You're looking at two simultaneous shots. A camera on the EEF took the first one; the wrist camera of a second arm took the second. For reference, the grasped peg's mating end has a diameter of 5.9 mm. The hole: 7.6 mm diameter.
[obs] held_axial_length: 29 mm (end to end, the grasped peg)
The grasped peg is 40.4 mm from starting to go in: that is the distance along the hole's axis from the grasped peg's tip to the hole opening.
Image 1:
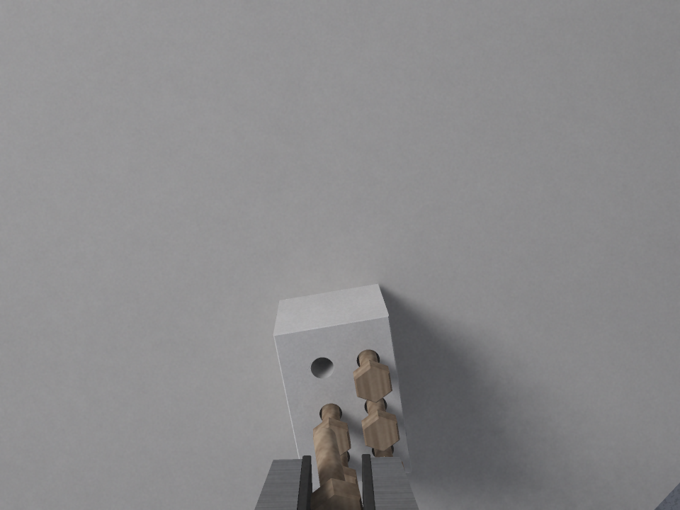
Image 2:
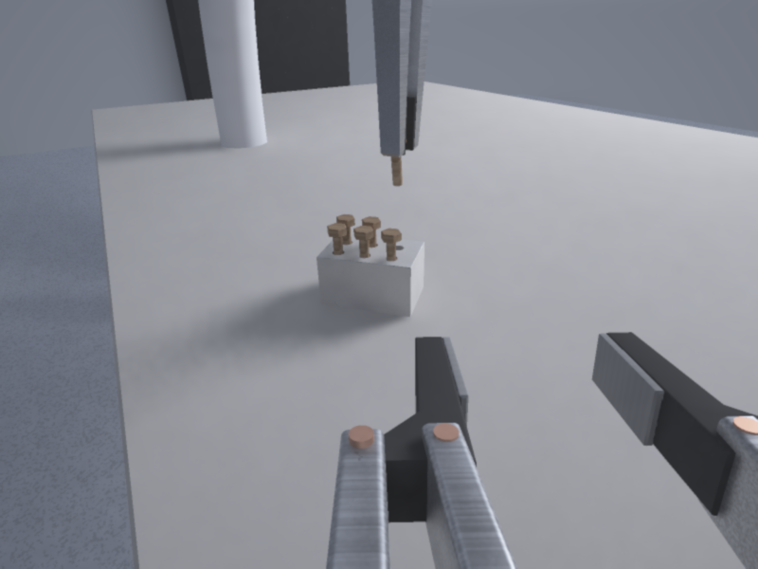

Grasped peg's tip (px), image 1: [324, 436]
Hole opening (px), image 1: [322, 368]
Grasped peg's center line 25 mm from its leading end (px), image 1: [336, 503]
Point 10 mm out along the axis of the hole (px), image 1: [322, 382]
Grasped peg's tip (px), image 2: [397, 184]
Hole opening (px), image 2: [397, 247]
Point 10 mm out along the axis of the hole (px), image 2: [397, 233]
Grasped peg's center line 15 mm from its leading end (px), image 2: [396, 159]
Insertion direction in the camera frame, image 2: [0.02, 0.87, 0.49]
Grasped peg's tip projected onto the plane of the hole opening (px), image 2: [398, 248]
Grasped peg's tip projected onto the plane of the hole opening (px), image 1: [322, 367]

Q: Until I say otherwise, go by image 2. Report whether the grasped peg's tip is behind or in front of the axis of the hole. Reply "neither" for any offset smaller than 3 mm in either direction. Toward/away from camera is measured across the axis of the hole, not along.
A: neither

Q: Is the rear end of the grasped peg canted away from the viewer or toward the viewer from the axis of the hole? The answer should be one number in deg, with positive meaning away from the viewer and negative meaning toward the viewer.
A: -4

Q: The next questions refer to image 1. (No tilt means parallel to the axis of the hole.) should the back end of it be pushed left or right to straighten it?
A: left

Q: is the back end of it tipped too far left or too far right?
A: right

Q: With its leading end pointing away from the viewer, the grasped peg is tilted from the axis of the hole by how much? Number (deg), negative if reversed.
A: -2
